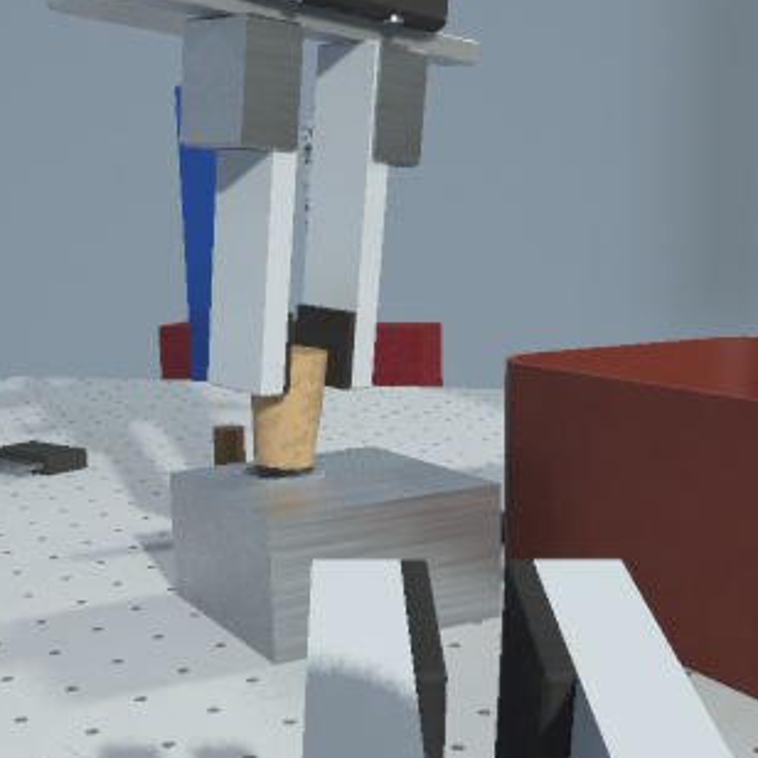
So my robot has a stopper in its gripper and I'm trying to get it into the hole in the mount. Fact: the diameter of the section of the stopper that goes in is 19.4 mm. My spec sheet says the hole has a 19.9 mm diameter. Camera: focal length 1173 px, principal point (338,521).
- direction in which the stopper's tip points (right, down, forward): [-0.07, 0.96, 0.25]
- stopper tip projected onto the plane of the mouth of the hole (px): (283,470)
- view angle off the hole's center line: 78.6°
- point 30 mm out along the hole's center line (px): (273,362)
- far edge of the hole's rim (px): (278,463)

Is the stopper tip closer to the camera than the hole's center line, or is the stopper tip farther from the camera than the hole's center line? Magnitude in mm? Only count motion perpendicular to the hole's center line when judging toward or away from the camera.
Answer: Can't tell exactly from this view: probably between 9.0 mm closer and 6.0 mm farther. I'd look again from closer, or from another side.
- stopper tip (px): (283,462)
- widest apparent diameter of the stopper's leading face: 58 px
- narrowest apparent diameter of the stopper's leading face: 12 px

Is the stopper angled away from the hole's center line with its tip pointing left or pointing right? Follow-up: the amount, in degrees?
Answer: 5.5° left
